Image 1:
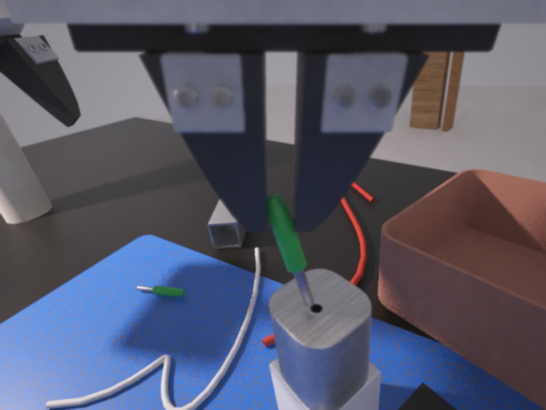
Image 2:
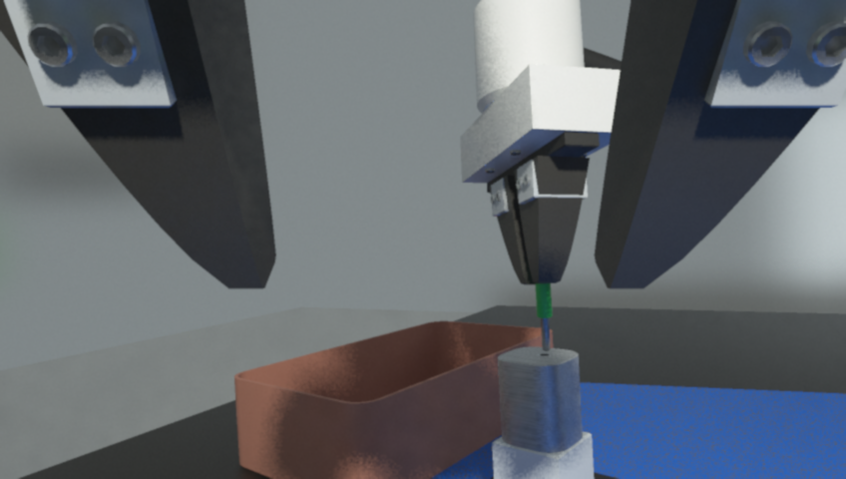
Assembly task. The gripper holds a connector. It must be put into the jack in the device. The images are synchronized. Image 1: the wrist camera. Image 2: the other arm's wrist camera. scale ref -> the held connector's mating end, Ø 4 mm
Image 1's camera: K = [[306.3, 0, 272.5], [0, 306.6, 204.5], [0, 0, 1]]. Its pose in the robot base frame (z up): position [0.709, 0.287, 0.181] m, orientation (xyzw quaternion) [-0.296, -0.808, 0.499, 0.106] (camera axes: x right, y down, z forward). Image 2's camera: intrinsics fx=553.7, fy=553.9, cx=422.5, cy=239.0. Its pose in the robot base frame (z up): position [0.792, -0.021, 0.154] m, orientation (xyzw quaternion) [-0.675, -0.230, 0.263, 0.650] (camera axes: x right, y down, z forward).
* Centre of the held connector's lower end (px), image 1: (309, 303)
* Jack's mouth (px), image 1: (316, 308)
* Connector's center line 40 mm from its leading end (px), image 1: (278, 212)
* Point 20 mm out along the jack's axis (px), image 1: (313, 268)
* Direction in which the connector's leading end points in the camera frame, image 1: [0.31, 0.87, 0.38]
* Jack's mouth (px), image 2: (544, 354)
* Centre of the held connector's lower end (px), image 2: (546, 350)
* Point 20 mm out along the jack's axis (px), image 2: (542, 314)
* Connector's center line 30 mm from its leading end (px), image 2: (543, 292)
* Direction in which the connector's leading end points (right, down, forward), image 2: [0.10, 0.97, 0.22]
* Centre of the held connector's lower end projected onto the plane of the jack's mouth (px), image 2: (546, 355)
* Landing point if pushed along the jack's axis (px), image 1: (310, 309)
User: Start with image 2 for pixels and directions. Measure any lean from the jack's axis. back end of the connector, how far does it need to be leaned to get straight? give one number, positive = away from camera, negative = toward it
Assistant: +11.8°
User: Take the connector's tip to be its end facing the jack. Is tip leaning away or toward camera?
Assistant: away
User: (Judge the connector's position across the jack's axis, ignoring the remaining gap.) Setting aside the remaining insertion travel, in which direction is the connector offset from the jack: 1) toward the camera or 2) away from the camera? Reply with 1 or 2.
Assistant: 1
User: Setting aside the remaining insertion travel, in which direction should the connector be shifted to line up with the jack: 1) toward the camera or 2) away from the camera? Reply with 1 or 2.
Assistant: 2
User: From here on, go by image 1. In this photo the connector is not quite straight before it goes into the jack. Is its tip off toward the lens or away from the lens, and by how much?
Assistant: Toward the lens, 4.5°
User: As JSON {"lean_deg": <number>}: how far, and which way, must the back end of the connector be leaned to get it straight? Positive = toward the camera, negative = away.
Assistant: {"lean_deg": 4.5}
